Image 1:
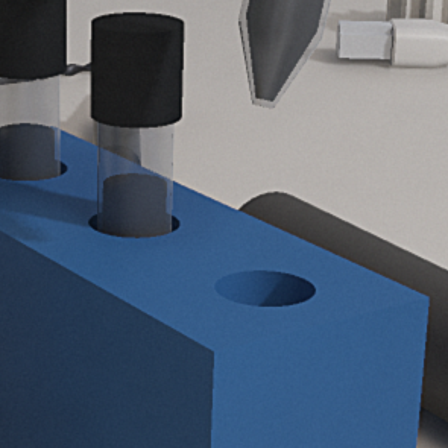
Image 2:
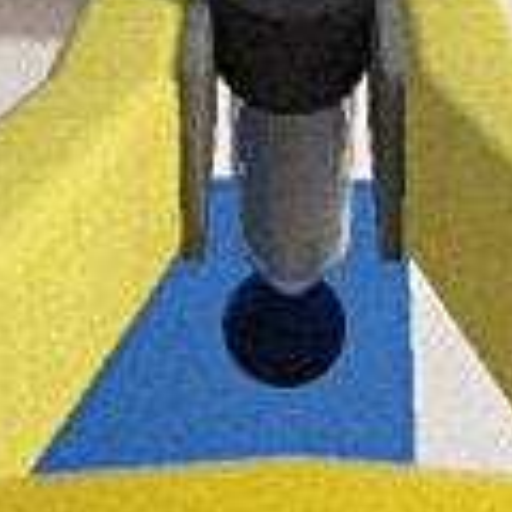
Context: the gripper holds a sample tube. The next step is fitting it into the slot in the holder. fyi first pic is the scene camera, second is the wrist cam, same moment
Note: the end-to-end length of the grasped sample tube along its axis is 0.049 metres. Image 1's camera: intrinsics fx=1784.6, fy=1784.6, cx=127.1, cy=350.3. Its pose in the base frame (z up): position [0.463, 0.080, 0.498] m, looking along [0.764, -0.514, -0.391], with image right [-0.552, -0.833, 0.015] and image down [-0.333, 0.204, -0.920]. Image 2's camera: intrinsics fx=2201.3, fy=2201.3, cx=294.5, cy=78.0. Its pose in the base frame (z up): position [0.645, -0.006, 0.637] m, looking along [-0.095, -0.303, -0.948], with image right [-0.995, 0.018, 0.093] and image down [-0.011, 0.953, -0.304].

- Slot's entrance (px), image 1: (264, 288)
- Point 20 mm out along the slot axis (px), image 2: (303, 283)
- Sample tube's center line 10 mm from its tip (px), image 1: (281, 23)
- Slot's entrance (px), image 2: (284, 326)
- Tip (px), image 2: (292, 282)
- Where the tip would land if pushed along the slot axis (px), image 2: (271, 331)

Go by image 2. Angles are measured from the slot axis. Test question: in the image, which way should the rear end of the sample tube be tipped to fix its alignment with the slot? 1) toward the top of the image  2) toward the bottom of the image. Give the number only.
2
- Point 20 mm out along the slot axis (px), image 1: (272, 131)
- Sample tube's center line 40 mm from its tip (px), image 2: (292, 24)

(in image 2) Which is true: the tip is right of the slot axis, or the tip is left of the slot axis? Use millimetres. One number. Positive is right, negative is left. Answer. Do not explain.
-1.3

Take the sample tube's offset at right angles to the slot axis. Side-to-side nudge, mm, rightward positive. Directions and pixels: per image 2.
1.3 mm
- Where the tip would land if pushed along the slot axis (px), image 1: (254, 285)
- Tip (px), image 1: (262, 106)

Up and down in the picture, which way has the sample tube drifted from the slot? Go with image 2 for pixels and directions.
Down

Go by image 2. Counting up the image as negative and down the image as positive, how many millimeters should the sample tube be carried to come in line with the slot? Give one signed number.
-0.6 mm
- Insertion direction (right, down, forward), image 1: [-0.02, 0.92, 0.39]

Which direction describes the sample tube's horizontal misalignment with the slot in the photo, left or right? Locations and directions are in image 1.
Left

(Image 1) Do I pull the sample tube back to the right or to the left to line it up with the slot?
right
